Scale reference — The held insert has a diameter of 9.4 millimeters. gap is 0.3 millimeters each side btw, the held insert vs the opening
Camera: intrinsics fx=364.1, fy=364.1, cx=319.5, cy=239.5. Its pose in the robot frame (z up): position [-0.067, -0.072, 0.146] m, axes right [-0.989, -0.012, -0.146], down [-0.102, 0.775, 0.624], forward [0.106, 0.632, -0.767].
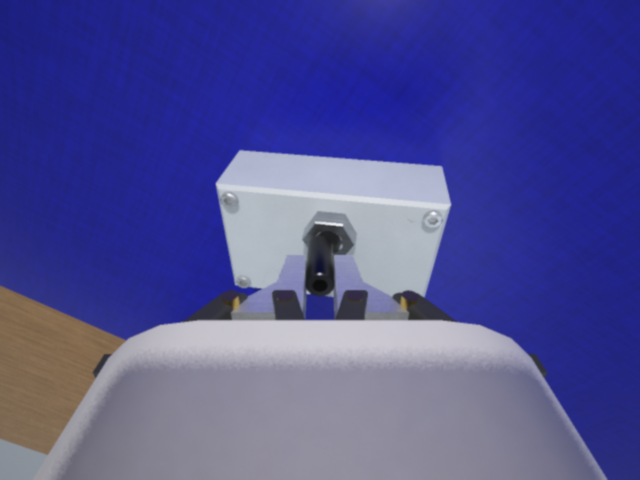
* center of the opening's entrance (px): (328, 242)
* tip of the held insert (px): (320, 246)
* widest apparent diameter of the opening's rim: 26 px
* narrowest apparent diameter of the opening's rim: 20 px
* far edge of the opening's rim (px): (326, 252)
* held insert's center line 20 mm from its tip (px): (320, 278)
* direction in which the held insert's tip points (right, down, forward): [0.00, -0.52, 0.86]
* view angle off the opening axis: 40 degrees
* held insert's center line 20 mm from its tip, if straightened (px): (311, 284)
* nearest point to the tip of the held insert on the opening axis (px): (327, 247)
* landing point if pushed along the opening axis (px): (321, 242)

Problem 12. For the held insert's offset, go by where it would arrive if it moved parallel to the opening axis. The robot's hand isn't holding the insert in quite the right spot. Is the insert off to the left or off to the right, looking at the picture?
It's off to the left.

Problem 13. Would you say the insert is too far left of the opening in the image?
Yes

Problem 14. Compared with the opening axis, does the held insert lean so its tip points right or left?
left

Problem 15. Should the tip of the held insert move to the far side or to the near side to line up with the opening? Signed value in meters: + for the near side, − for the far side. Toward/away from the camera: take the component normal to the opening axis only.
0.0004

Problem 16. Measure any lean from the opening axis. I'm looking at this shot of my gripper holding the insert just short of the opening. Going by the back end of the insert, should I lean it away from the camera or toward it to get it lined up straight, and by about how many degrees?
Away from the camera, 9°

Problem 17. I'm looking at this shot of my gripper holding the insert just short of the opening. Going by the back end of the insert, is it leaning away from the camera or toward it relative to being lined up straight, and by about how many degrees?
Toward the camera, 9°

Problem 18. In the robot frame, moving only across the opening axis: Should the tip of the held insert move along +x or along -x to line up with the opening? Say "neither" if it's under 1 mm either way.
-x

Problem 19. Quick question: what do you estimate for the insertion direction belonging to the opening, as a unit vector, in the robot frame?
[0.00, 0.00, -1.00]

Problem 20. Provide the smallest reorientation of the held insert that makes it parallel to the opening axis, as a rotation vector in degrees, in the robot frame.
[-8, 8, 0]
